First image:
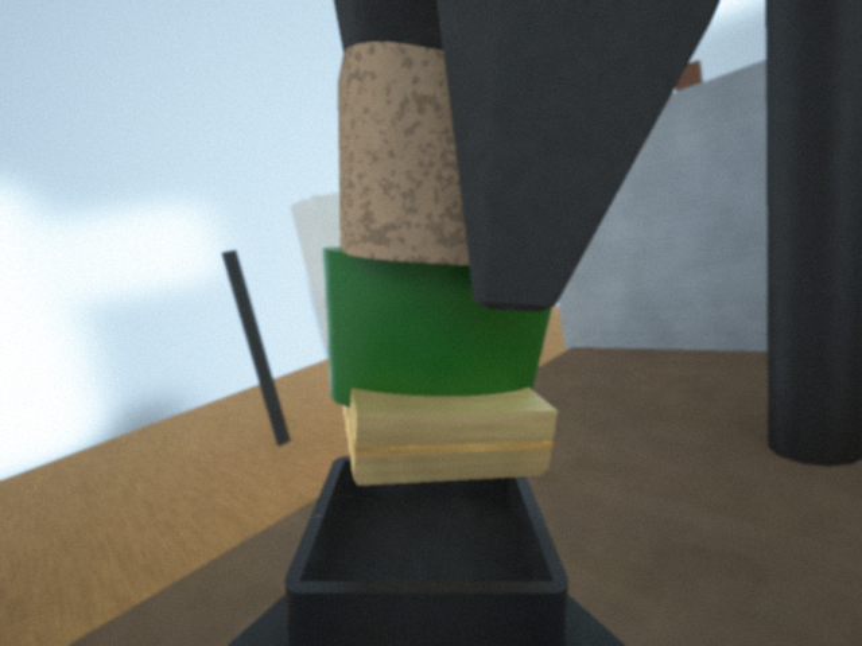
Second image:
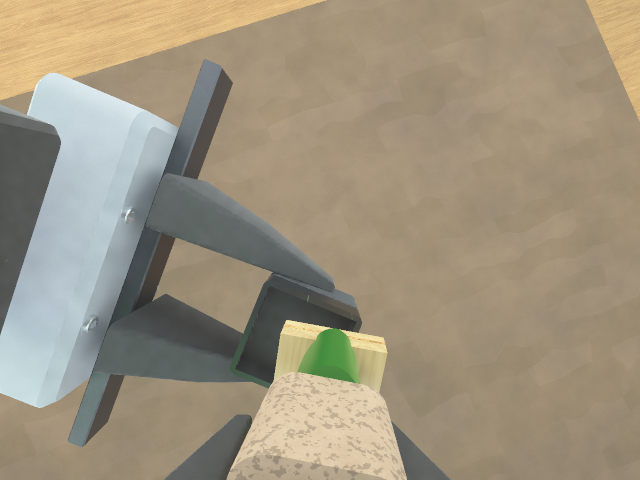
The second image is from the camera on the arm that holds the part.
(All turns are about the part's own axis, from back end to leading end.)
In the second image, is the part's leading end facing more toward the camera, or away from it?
Away

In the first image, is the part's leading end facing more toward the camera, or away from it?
Away

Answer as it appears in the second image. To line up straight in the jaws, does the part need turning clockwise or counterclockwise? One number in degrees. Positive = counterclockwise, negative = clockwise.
7.4

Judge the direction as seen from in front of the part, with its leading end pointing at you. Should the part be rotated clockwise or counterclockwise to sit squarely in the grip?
Clockwise

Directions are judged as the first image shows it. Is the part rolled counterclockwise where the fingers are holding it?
No
